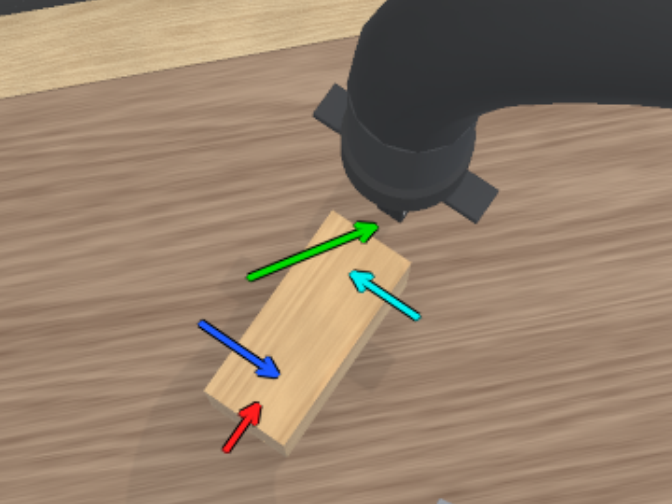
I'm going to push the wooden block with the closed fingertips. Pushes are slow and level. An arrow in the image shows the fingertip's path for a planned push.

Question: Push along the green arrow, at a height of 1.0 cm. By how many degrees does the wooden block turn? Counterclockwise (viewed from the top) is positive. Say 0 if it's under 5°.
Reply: -18
